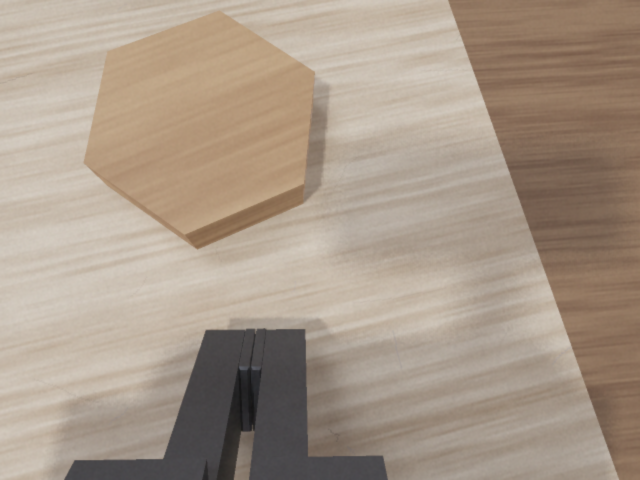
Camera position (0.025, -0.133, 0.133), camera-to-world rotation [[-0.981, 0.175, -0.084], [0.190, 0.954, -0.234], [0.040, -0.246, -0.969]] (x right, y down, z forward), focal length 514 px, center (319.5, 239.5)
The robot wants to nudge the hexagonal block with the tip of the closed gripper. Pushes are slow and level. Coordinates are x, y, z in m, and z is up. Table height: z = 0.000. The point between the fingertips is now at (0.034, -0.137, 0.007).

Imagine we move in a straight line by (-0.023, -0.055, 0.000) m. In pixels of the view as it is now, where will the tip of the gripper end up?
(308, 133)

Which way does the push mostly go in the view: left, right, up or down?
up

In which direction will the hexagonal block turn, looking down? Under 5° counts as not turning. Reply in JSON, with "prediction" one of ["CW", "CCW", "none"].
{"prediction": "CCW"}

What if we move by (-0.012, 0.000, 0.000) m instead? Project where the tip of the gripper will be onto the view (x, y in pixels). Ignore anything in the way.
(307, 347)

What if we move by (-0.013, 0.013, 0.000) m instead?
(320, 401)
